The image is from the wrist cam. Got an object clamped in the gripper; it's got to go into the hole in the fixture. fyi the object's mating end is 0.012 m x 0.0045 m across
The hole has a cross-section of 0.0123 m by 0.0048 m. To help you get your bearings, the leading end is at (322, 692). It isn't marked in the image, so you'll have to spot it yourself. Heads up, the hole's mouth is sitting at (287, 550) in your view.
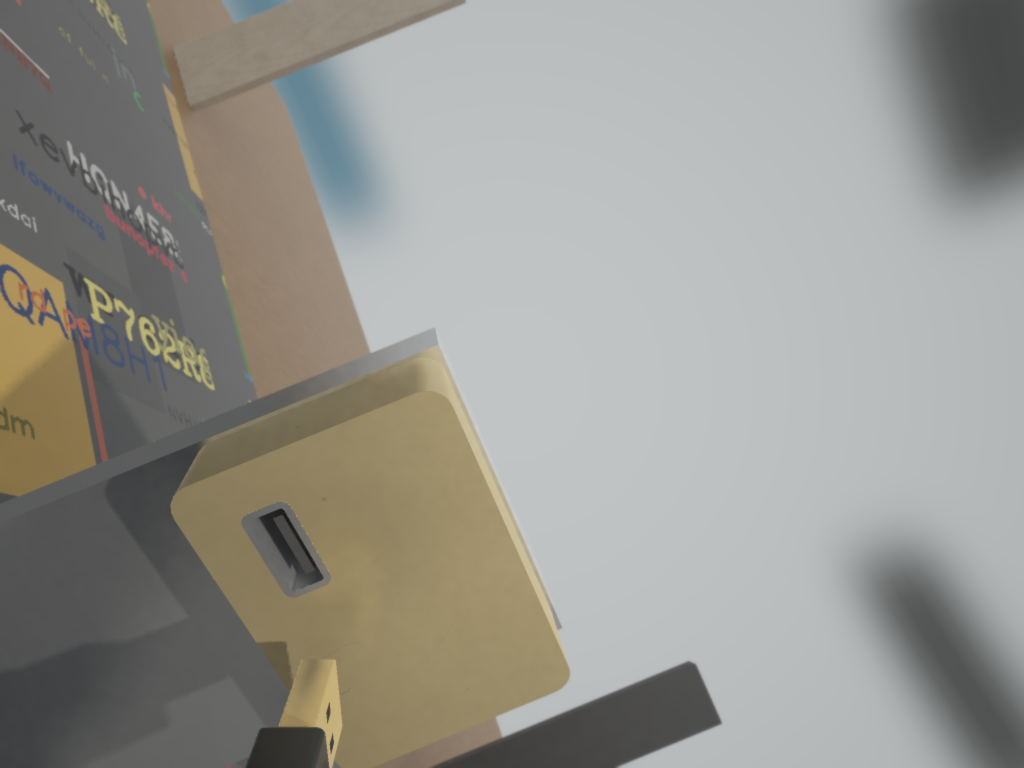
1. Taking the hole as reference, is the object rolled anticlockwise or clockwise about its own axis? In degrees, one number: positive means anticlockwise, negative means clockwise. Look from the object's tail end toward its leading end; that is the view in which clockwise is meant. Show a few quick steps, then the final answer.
Across its leading end, its midline runs from (305, 692) to (339, 692)
Matched to the hole, that would run from (307, 697) to (337, 688)
So it's rolled about 21° clockwise
So: -21
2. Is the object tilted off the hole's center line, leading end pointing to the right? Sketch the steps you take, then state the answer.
Leading end at (322, 692)
10 mm back along its center line: (303, 757)
If it were straight, that would be at (315, 754)
The difference has a component of 11.1 px to the left
At about 8.52 px/mm, that's 11.1 / 8.52 = 1.3 mm
Its tail end leans asin(1.3 / 10) = 7° that way, so its leading end points to the right
So: Yes
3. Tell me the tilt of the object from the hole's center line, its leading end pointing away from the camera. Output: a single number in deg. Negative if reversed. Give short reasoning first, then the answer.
If it were straight, the object would be seen about 43° from end-on
It's seen about 47° from end-on
Its tail end leans 47 - 43 = 4° further from the camera, so its leading end points nearer to the camera
So: -4
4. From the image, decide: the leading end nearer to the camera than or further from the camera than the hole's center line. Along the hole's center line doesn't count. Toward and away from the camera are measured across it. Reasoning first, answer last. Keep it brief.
Leading end at (322, 692), hole at (287, 550)
Gap along the axis ≈ 7.1 mm
Pushed straight in, it lands at (327, 655)
Its miss has a component of 100.5 px further from the camera
Scale that way ≈ 6.1 px/mm
Offset = 100.5 / 6.1 = 16.5 mm
So: Further
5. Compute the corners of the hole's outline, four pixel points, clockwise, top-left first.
(248, 521), (282, 507), (324, 578), (292, 592)
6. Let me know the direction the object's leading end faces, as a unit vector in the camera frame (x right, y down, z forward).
[-0.01, -0.39, 0.92]
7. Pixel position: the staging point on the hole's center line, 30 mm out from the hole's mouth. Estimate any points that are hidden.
(244, 730)
